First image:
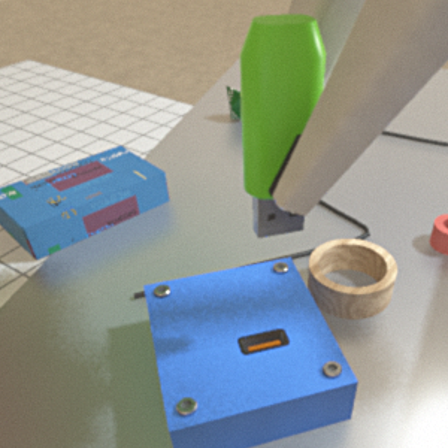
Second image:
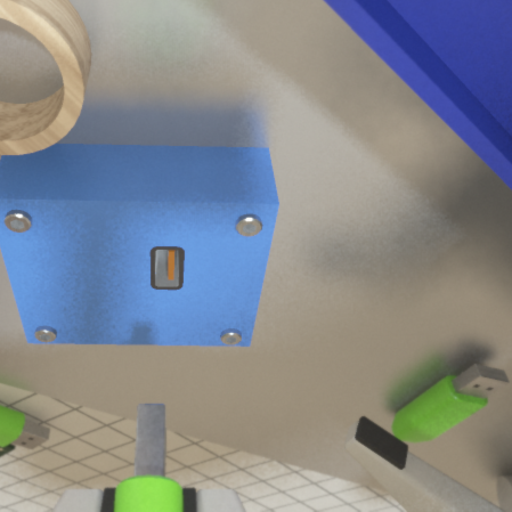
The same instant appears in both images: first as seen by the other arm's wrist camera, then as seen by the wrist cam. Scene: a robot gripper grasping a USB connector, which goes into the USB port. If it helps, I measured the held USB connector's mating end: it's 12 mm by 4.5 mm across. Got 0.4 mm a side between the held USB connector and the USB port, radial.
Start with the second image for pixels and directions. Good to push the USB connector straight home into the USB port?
No. Move the USB connector 2.0 mm right and 5.0 mm away from the camera. Then slide it straight in.
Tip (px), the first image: (278, 230)
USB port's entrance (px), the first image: (263, 341)
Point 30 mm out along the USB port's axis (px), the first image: (261, 261)
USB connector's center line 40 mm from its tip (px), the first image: (283, 57)
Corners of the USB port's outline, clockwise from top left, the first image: (240, 339), (281, 330), (286, 342), (244, 352)
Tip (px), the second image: (152, 420)
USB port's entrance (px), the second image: (167, 268)
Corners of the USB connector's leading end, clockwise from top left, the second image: (137, 403), (165, 403), (166, 436), (140, 436)
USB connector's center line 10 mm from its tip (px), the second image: (150, 482)
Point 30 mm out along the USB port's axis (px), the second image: (165, 394)
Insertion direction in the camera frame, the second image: [0.00, -0.69, 0.72]
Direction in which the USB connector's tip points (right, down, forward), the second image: [0.00, -0.68, 0.73]
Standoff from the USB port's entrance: 37.3 mm
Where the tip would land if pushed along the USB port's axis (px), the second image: (158, 254)
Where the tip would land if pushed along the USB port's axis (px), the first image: (277, 333)
